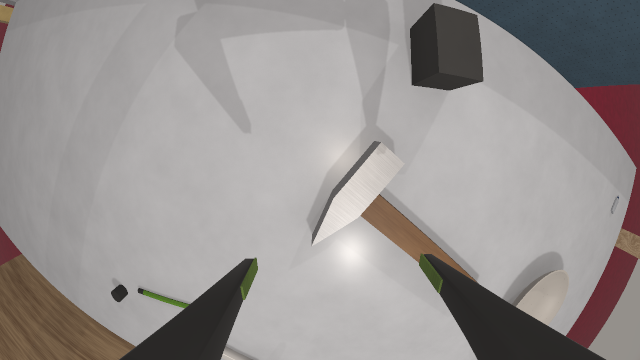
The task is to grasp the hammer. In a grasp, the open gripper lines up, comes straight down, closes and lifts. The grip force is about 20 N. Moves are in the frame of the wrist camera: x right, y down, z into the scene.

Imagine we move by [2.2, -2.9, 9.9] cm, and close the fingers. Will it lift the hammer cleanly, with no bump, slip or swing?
Yes

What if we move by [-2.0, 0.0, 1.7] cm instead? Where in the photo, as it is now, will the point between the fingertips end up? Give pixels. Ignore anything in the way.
[305, 255]

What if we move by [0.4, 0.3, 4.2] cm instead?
[340, 248]
